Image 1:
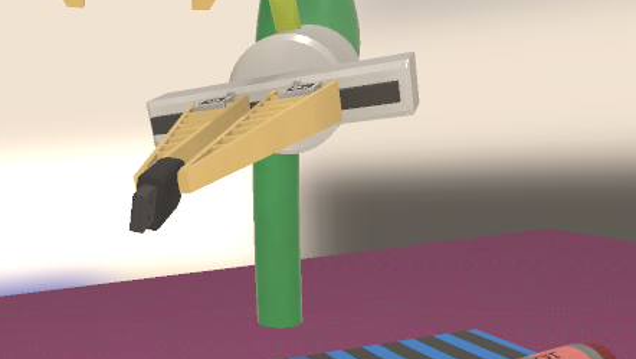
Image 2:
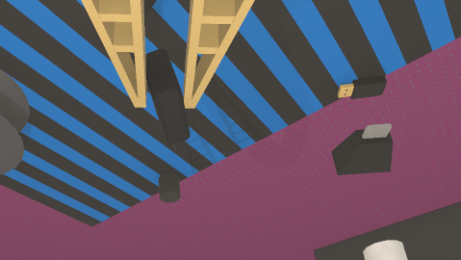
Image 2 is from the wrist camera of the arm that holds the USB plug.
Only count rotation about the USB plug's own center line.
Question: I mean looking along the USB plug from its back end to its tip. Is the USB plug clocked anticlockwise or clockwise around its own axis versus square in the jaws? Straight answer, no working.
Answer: Anticlockwise
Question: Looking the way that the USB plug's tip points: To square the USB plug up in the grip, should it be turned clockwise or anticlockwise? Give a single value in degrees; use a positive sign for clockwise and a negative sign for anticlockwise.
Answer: 18
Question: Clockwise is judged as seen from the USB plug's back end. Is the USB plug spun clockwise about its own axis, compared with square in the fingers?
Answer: No
